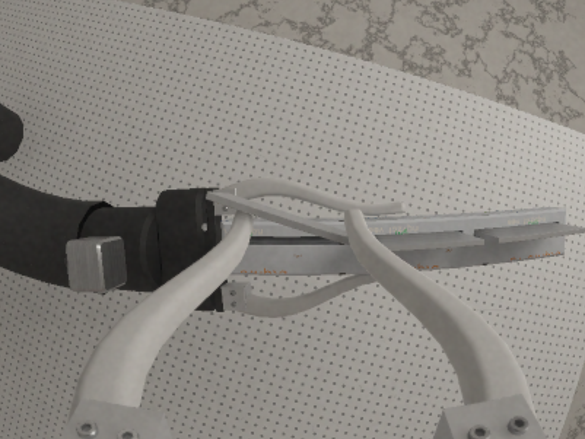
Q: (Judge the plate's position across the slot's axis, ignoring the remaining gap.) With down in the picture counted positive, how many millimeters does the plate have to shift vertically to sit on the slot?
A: 17.1 mm

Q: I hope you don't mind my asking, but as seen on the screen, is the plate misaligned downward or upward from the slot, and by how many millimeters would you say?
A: Upward, 17.1 mm

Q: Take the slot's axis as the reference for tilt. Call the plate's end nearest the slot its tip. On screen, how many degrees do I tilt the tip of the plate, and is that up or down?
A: 3°, up

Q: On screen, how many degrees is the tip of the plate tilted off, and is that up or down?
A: 3°, down

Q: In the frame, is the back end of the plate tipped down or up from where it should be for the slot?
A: up

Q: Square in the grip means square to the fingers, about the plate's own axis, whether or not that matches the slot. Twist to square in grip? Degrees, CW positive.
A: -18°

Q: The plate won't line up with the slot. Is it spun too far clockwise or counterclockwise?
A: It's spun 18° too far clockwise.
